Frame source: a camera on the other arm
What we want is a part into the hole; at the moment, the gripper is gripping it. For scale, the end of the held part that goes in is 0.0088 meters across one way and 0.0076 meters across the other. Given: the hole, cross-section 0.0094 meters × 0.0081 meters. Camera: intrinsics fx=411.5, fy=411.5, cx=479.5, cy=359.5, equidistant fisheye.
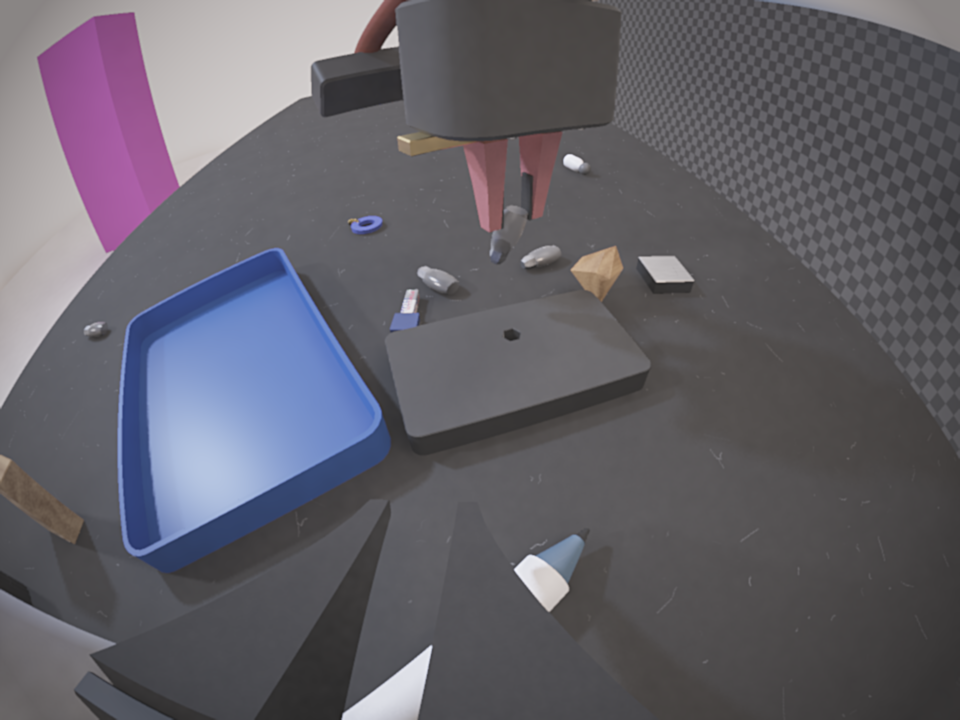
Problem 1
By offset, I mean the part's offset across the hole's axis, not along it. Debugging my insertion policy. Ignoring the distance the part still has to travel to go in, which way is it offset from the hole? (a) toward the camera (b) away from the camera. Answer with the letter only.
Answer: b

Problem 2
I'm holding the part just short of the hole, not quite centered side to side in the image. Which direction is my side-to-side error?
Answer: Leftward.

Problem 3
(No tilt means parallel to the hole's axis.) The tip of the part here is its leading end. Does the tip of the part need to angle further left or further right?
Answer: Further right

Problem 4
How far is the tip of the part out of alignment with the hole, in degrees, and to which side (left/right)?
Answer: 20 degrees, left

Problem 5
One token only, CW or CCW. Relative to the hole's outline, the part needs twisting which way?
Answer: CW

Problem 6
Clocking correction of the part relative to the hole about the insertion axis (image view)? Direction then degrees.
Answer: CW 15 deg
